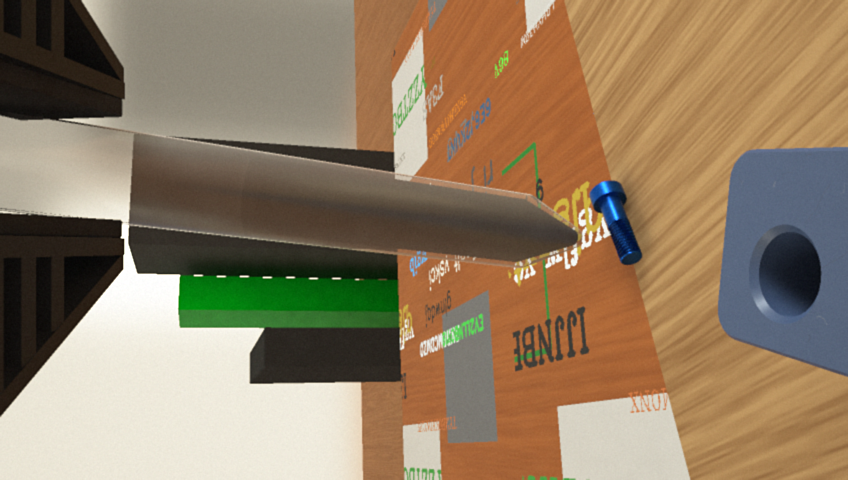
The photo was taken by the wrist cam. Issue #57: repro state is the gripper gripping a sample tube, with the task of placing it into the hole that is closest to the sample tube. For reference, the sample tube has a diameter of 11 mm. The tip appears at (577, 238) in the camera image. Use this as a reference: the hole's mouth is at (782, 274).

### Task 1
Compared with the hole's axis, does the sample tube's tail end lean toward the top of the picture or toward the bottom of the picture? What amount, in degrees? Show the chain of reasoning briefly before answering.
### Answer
Tip at (577, 238)
50 mm back along its center line: (250, 194)
If it were straight, that would be at (240, 224)
The difference has a component of 28.6 px toward the top of the picture
At about 7.73 px/mm, that's 28.6 / 7.73 = 3.7 mm
Its tail end leans asin(3.7 / 50) = 4° that way, so its tip points toward the bottom of the picture
Answer: up, 4°
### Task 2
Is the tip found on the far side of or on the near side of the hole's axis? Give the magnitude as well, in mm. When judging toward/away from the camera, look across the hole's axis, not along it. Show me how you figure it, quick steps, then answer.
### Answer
Tip at (577, 238), hole at (782, 274)
Gap along the axis ≈ 34.0 mm
Pushed straight in, it lands at (764, 245)
Its miss has a component of 19.3 px to the far side
Scale that way ≈ 4.43 px/mm
Offset = 19.3 / 4.43 = 4.4 mm
Answer: far side, 4.4 mm
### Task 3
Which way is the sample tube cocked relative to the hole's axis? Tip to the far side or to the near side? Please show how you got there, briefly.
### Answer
If it were straight, the sample tube would be seen about 62° from end-on
It's seen about 54° from end-on
Its tail end leans 62 - 54 = 8° to the near side, so its tip points to the far side
Answer: far side
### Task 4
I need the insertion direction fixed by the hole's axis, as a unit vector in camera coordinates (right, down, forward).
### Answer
[0.96, 0.03, 0.28]
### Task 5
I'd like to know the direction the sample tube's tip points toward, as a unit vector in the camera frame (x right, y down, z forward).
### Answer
[0.90, 0.11, 0.42]
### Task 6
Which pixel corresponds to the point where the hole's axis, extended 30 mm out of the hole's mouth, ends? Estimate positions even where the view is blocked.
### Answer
(614, 269)
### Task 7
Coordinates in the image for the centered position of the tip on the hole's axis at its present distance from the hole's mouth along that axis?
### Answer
(590, 268)
